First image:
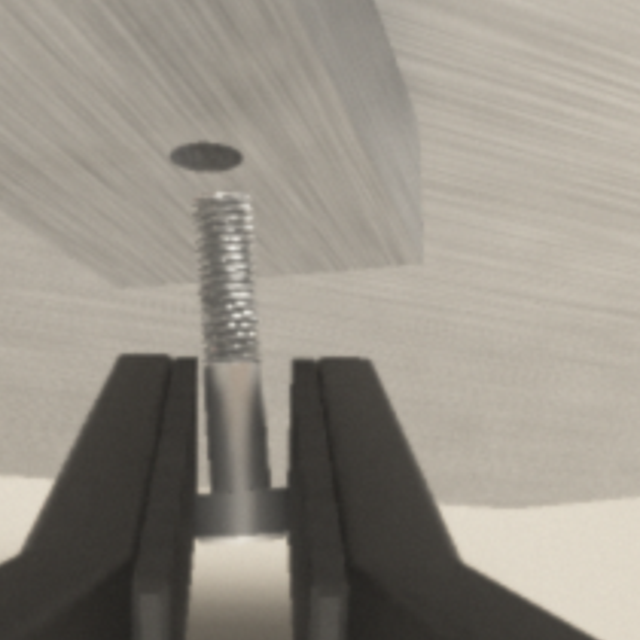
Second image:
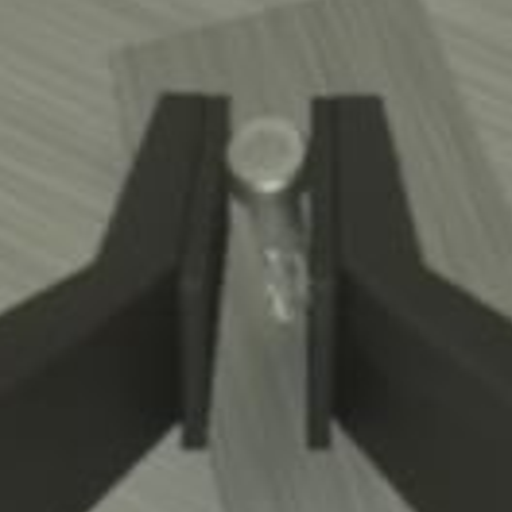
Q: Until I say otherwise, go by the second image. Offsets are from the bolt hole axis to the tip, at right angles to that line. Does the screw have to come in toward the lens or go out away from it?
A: out
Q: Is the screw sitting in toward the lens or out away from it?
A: in
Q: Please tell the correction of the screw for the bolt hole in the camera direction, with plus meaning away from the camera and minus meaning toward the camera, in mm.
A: +3.4 mm
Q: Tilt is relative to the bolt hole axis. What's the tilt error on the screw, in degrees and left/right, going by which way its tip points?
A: 5° right
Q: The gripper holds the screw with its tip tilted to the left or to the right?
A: The tip is tilted to the right.
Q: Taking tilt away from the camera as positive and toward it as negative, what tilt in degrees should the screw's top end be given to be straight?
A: -6°
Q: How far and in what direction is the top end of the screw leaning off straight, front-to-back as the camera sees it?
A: 6° away from the camera
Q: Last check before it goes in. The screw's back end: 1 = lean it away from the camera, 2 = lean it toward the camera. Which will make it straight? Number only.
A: 2
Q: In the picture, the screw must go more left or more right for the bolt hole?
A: More right
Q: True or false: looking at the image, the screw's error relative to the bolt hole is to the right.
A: False
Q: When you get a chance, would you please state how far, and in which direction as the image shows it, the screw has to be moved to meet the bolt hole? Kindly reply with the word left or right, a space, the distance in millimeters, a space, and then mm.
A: right 1.5 mm
